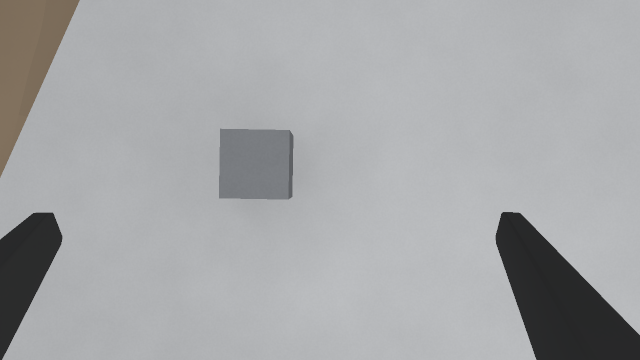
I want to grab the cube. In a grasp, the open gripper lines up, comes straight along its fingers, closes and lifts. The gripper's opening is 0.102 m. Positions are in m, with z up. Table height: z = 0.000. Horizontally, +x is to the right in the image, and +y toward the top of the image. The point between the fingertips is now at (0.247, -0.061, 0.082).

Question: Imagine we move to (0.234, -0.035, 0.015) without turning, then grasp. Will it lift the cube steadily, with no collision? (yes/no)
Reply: yes
